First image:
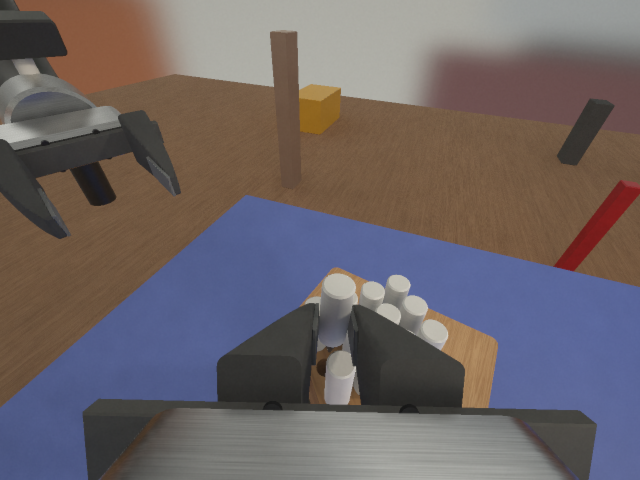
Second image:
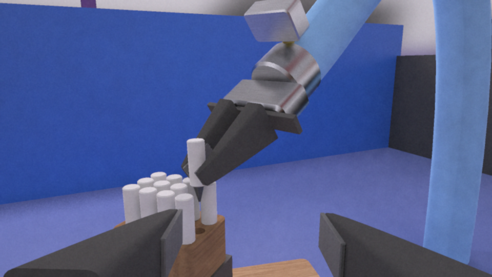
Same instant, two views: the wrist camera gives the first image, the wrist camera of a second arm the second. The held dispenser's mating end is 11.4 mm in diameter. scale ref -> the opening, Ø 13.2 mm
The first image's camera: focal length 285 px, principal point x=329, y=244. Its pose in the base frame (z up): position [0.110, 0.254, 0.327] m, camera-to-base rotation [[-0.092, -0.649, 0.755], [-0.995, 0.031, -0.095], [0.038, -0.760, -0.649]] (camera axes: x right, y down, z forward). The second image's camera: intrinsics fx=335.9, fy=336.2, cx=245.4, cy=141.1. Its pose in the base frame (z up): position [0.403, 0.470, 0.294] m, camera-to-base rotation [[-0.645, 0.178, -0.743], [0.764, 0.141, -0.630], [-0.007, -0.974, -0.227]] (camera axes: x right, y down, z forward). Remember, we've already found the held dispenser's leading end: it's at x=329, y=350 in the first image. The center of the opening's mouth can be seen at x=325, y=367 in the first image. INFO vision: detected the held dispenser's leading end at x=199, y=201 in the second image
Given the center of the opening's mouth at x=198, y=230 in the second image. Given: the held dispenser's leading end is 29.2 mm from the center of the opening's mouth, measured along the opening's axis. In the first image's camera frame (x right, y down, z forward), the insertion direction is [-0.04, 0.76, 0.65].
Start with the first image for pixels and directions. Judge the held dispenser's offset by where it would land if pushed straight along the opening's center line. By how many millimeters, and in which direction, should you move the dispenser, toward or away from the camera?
3.8 mm away from the camera
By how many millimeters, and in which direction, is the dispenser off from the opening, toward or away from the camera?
3.8 mm toward the camera
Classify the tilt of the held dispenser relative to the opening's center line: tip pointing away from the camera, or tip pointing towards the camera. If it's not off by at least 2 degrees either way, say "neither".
neither
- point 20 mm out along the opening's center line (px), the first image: x=326, y=352
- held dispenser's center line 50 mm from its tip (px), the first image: x=337, y=299
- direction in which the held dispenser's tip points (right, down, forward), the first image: [-0.07, 0.76, 0.65]
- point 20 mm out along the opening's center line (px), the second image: x=197, y=212
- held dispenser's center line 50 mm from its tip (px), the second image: x=196, y=151
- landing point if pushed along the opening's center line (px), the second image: x=200, y=229
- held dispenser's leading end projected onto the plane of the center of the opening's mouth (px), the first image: x=327, y=372
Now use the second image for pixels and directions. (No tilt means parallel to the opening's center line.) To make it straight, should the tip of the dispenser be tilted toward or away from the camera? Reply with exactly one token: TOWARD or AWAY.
AWAY
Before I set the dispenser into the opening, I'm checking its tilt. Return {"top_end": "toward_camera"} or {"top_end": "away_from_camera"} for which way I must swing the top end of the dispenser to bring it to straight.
{"top_end": "toward_camera"}
